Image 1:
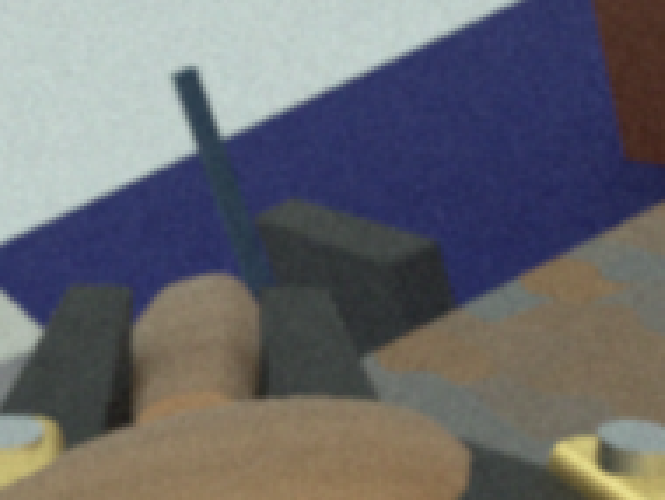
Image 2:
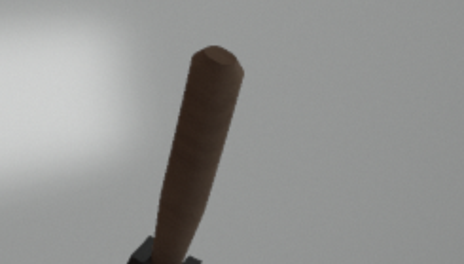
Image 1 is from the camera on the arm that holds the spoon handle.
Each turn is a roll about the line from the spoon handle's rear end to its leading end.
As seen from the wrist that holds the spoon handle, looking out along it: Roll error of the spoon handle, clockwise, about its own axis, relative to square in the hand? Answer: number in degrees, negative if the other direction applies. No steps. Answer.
-14

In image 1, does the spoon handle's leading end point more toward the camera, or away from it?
away

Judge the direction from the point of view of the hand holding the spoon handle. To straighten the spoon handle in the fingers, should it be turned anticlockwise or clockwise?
clockwise
